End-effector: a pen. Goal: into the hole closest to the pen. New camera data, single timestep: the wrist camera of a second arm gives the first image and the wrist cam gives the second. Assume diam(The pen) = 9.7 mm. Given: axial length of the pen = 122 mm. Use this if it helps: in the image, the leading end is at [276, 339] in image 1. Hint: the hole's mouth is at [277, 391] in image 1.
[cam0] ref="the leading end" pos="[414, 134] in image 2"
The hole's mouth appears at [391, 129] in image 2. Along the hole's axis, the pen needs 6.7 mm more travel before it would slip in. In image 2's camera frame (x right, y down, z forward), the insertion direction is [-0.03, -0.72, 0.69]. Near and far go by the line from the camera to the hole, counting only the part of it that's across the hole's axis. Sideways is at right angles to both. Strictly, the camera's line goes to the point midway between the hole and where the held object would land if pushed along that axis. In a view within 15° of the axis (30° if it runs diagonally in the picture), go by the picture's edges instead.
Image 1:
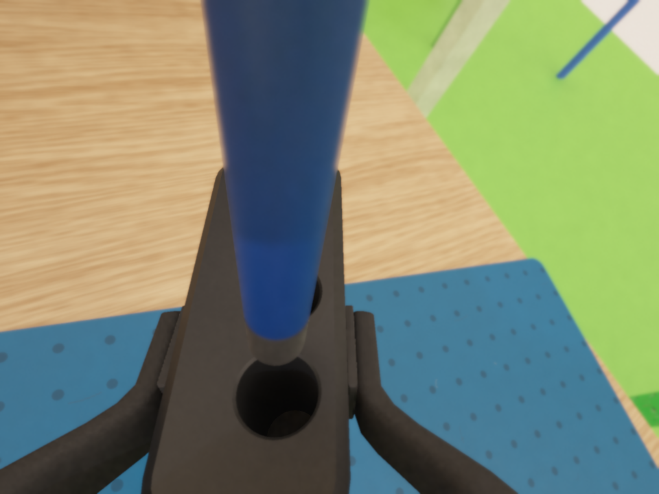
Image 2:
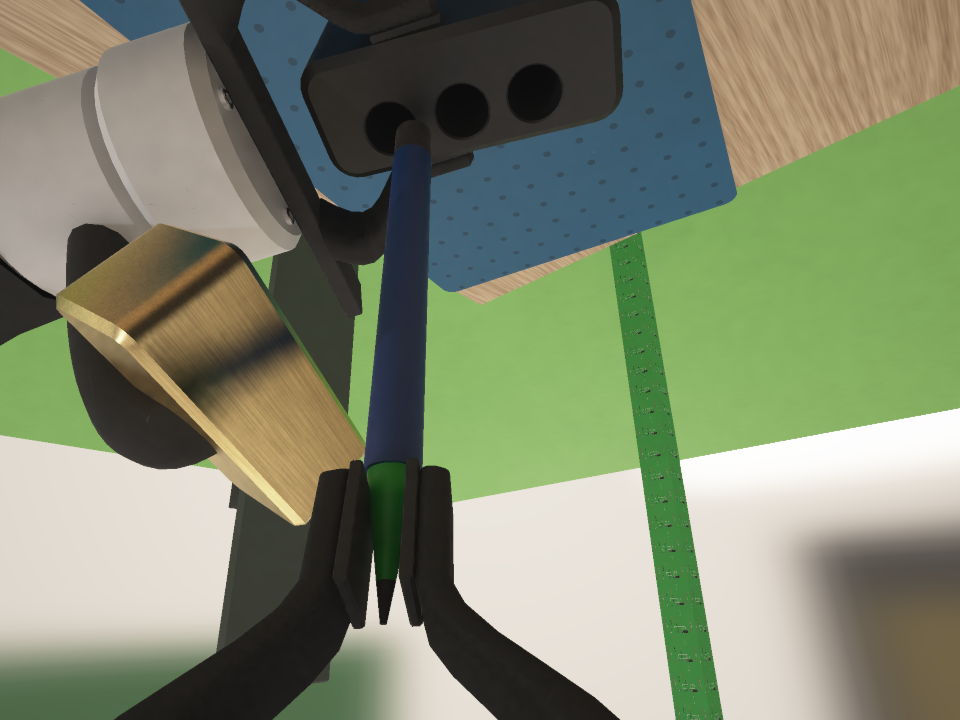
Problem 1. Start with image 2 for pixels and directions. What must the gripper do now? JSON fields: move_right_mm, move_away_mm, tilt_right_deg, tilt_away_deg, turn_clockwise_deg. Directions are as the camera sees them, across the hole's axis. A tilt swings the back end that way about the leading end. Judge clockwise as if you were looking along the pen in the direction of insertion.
{"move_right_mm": -6.2, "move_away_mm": 2.9, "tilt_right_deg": -1, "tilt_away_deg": -7, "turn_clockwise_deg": 0}
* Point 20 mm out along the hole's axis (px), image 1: [261, 347]
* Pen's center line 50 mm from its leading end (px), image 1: [284, 62]
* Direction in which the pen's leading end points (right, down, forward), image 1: [-0.12, 0.56, 0.82]
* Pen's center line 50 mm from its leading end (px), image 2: [406, 263]
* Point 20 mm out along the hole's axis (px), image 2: [386, 164]
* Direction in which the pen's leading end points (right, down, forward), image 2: [-0.03, -0.80, 0.60]
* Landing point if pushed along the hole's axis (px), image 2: [415, 124]
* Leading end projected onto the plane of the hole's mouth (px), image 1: [280, 354]
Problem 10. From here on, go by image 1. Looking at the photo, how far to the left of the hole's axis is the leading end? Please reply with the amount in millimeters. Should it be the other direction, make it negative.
-2
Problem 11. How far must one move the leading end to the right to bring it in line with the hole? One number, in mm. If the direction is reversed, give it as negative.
-2
